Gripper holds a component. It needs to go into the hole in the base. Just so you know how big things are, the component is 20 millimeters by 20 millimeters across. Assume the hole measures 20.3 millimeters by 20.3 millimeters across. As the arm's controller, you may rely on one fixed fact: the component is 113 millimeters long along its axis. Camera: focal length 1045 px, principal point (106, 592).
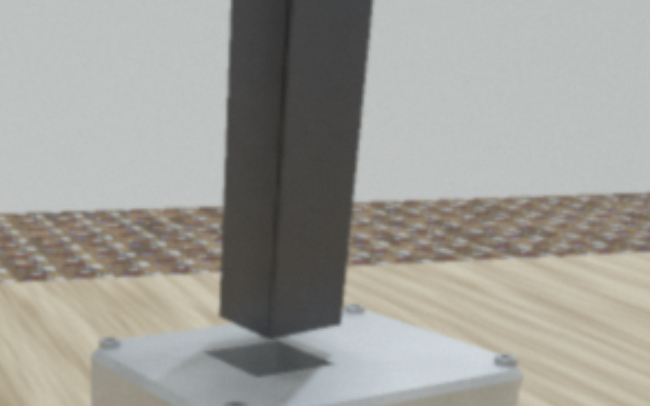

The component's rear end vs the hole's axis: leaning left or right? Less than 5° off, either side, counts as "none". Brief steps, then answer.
Tip at (279, 320)
50 mm back along its center line: (296, 67)
If it were straight, that would be at (302, 66)
The difference has a component of 5.8 px left
At about 5.16 px/mm, that's 5.8 / 5.16 = 1.1 mm
Its rear end leans asin(1.1 / 50) = 1° that way, so its tip points right
Final answer: none
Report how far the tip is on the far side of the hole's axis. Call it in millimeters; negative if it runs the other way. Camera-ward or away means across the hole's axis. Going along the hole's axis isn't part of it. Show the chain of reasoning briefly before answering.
Tip at (279, 320), hole at (267, 357)
Gap along the axis ≈ 5.0 mm
Pushed straight in, it lands at (277, 342)
Its miss has a component of 15.8 px away from the camera
Scale that way ≈ 1.28 px/mm
Offset = 15.8 / 1.28 = 12.3 mm
Final answer: 12.3
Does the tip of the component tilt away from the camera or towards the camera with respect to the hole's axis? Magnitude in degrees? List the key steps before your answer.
If it were straight, the component would be seen about 76° from end-on
It's seen about 73° from end-on
Its rear end leans 76 - 73 = 3° towards the camera, so its tip points away from the camera
Final answer: Away, 3°
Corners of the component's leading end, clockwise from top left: (216, 315), (288, 302), (344, 324), (269, 339)
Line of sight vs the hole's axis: 74°
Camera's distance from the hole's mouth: 23.0 cm
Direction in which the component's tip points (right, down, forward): [0.02, 0.85, 0.52]
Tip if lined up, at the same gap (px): (269, 334)
